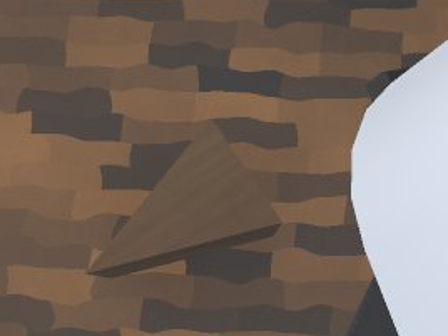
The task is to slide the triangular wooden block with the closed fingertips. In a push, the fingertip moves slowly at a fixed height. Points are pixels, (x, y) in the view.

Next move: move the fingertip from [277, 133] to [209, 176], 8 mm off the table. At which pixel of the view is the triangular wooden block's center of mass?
[197, 212]

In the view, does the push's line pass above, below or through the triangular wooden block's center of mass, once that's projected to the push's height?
Above it

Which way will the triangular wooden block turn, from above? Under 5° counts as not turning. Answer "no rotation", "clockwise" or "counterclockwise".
counterclockwise
